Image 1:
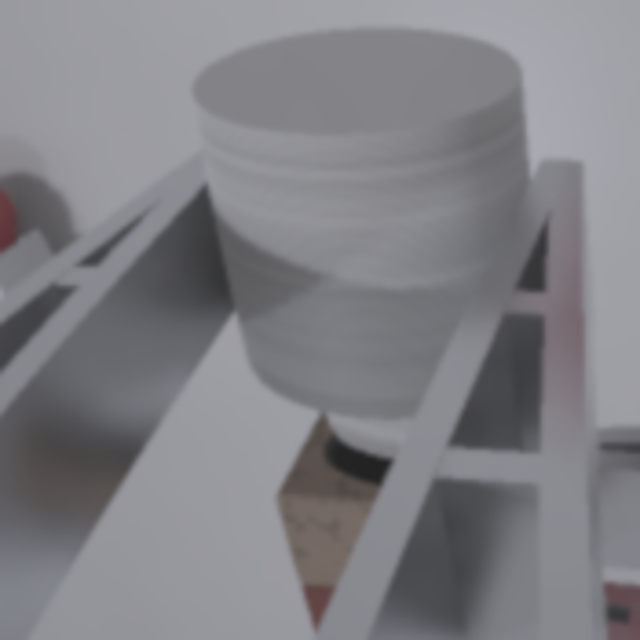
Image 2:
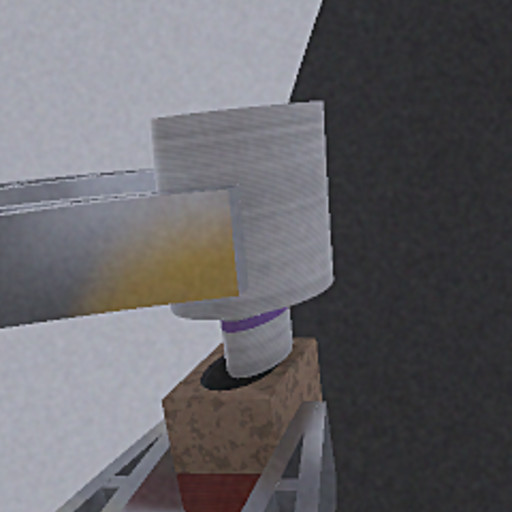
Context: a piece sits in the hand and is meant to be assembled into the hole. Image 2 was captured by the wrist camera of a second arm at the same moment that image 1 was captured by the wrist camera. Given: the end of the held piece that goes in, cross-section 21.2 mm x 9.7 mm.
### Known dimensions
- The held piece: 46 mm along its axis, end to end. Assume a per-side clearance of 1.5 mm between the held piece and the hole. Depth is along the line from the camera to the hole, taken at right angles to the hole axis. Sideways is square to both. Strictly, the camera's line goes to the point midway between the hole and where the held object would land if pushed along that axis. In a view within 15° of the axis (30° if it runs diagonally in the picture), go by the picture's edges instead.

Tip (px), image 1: (409, 435)
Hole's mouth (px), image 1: (424, 451)
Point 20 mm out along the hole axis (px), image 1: (400, 308)
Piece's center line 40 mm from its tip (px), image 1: (359, 131)
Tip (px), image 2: (261, 358)
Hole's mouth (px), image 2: (243, 365)
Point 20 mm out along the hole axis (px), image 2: (231, 259)
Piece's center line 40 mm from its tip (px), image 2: (241, 143)
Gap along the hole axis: 0.000 m
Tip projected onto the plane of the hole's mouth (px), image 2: (261, 359)
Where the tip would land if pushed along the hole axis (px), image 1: (409, 436)
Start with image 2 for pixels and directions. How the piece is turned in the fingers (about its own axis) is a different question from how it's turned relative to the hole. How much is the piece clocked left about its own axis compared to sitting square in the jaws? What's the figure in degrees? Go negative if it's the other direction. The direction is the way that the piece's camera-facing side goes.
8
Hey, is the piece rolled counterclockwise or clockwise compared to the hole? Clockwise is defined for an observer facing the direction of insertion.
Clockwise
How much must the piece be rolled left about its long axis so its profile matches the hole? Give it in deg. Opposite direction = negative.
-8
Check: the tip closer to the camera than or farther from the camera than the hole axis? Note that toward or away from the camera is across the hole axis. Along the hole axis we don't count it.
Farther
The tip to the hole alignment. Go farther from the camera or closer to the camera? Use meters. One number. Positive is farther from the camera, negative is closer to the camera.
-0.002
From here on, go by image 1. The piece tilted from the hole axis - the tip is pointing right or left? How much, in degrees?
0 degrees
